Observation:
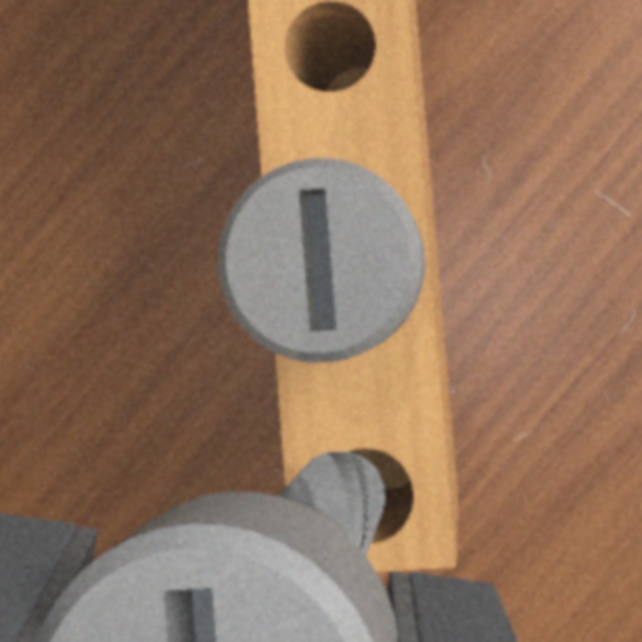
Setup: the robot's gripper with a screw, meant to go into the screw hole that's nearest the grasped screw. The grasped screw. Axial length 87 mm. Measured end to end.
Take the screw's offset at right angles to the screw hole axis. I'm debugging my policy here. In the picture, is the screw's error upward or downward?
Upward
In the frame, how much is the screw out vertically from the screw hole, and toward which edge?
1.9 mm, toward the top edge
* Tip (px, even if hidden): (339, 495)
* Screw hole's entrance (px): (366, 495)
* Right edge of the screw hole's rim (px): (413, 496)
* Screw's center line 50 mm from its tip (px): (285, 582)
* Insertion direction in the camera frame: [0.08, 0.05, 1.00]
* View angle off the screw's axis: 14°
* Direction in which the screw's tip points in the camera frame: [0.08, 0.05, 1.00]
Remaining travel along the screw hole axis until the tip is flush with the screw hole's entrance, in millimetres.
Unclear from nearly end-on: probably 7 to 26 mm. A look from the side would help.
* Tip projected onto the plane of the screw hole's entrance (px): (346, 485)
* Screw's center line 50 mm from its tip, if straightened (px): (285, 582)
